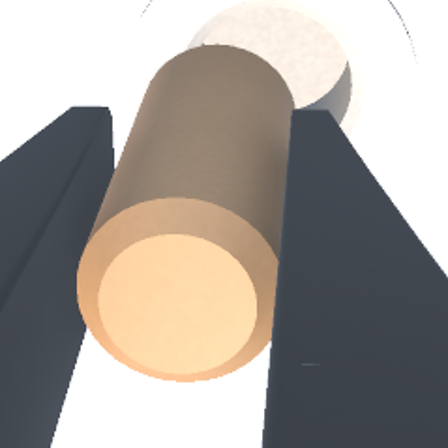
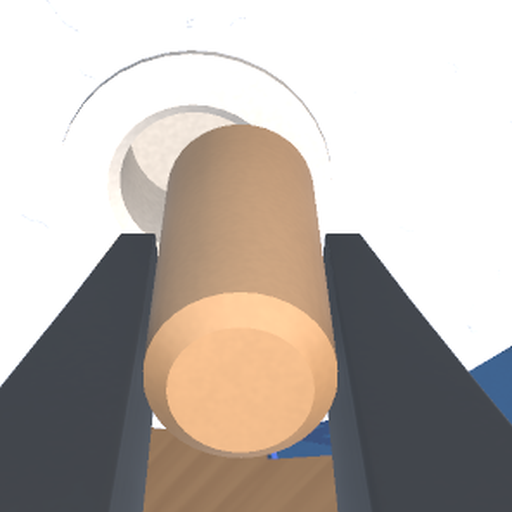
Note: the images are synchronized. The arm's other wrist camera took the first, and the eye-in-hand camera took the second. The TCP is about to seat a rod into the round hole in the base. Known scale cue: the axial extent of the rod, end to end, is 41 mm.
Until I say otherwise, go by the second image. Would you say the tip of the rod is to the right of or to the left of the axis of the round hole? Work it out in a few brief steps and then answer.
Tip at (240, 186), round hole at (194, 188)
Gap along the axis ≈ 3.0 mm
Pushed straight in, it lands at (240, 176)
Its miss has a component of 44.9 px to the right
Scale that way ≈ 8.97 px/mm
Offset = 44.9 / 8.97 = 5.0 mm
=> Right
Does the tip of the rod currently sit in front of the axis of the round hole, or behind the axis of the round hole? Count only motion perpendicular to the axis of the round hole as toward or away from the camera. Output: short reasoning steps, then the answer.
The second image: tip at (240, 186), round hole at (194, 188)
The first image: tip at (220, 112), round hole at (270, 89)
Let g be the gap along the axis, d the offset away from the second image's camera, and s the offset to the right in the second image
s ≈ 5.0 mm
In the second image it looks -0.6 mm out along the axis: 0.4 g + 0.92 d - 0.04 s = -0.6
In the first image it looks 3.0 mm out along the axis: 0.33 g - 0.94 d + 0.07 s = 3.0
Solving: g = 3.0 mm, d = -1.8 mm
=> In front
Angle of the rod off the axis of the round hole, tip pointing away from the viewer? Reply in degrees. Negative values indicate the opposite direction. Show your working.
If it were straight, the rod would be seen about 23° from end-on
It's seen about 23° from end-on
Its back end leans 23 - 23 = 0°
=> 0
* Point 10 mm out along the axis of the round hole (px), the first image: (266, 123)
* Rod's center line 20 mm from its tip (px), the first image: (203, 190)
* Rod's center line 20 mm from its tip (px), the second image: (240, 270)
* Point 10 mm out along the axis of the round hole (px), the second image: (191, 226)
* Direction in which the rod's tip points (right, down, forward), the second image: [0.00, -0.50, 0.86]
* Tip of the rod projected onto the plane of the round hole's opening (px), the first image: (222, 102)
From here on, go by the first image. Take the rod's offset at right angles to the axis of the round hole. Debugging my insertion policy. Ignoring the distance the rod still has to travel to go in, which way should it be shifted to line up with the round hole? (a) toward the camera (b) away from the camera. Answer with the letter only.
a
